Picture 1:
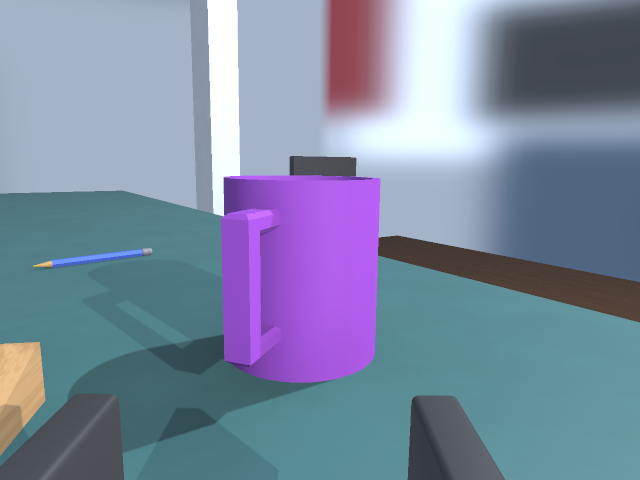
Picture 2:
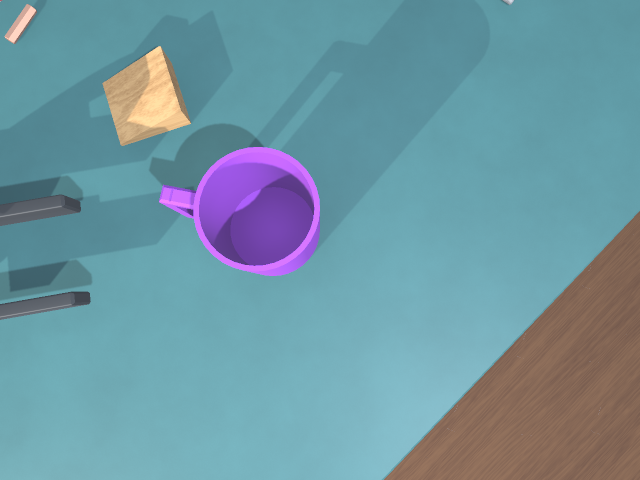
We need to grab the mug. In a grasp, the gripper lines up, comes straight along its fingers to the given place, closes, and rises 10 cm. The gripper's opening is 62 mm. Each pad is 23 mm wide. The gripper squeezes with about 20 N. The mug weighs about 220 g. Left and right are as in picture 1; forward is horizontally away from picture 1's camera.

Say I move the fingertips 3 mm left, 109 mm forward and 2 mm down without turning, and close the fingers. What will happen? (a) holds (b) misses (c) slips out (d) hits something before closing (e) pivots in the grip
a

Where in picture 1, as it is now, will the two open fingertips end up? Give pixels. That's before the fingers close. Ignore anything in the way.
(219, 300) and (355, 301)

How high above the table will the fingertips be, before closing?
37 mm

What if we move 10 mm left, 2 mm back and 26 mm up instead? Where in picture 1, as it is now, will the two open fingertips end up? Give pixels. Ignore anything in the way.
(64, 326) and (365, 328)

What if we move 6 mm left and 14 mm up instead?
(93, 378) and (382, 380)

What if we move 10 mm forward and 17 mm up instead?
(139, 348) and (402, 350)
